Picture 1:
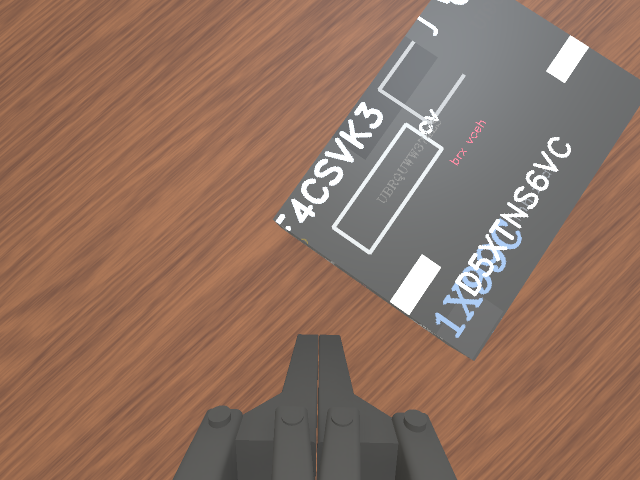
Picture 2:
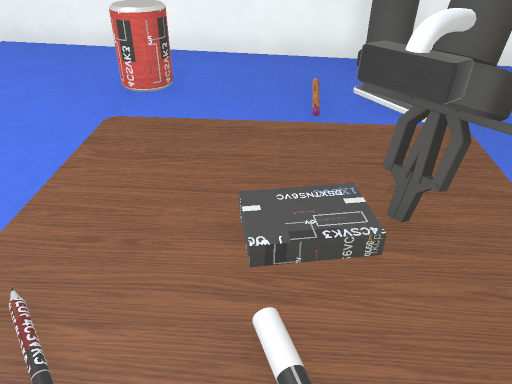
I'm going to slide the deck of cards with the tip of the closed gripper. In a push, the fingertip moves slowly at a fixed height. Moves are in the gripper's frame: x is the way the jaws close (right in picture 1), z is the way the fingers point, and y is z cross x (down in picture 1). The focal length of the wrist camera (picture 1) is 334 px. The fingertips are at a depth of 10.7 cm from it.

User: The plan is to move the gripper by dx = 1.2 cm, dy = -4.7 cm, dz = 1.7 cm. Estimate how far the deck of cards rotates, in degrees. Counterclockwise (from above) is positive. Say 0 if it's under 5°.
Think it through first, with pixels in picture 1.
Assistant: The push goes from [318, 354] to [357, 199].
In picture 1, it goes mostly up.
The center of mass is at [452, 162]. Projected to the push's height, it's at [447, 166].
The push's line passes left of the center of mass.
Pushing up, left of the center of mass, turns it clockwise.
Answer: -16
